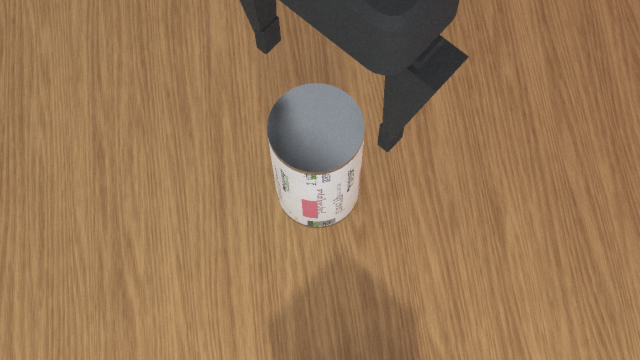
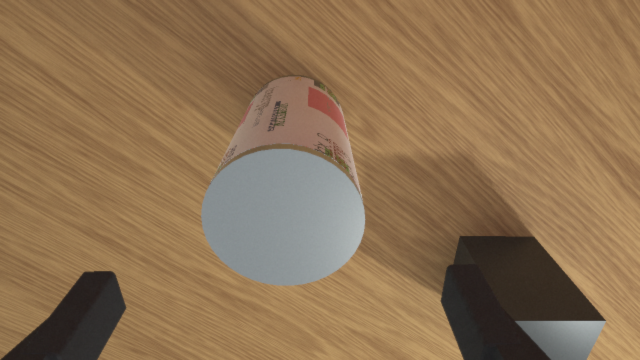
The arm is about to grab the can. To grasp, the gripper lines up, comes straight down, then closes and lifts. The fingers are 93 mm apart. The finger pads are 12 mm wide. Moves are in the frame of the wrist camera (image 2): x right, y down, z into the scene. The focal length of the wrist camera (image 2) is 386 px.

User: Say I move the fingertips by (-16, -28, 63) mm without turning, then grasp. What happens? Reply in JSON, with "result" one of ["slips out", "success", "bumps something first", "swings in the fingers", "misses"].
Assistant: {"result": "success"}

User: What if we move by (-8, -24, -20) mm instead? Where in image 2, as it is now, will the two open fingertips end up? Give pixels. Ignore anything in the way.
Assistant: (41, 212) and (435, 205)

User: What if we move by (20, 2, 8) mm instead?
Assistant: (200, 288) and (498, 282)

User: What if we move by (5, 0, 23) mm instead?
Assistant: (169, 270) and (434, 265)
